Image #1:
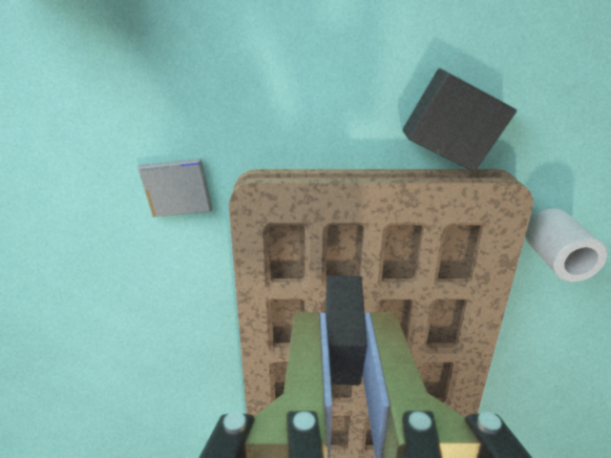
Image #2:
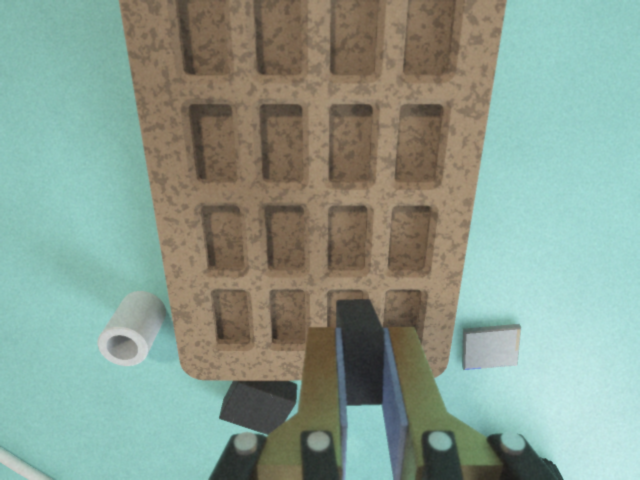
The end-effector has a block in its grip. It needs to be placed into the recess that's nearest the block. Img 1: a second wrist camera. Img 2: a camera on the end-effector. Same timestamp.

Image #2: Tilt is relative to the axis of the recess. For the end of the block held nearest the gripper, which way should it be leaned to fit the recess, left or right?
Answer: left
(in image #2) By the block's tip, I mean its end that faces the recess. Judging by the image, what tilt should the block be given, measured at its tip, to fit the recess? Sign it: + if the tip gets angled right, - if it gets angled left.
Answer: 3.8°
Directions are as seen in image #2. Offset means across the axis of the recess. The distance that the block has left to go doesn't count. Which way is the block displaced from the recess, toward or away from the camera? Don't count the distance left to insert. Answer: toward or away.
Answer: toward
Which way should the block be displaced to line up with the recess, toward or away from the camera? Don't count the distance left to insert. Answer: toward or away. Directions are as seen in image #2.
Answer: away
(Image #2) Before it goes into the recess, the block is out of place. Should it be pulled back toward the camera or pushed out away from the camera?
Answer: Pushed out
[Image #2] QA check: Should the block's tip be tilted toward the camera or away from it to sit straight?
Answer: The tip should be tilted 14.6° toward the camera.
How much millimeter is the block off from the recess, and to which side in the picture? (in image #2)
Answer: 2.5 mm to the right
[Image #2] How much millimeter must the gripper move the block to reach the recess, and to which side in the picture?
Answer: 2.5 mm to the left
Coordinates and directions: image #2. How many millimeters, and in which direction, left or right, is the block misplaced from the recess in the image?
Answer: 2.5 mm, right
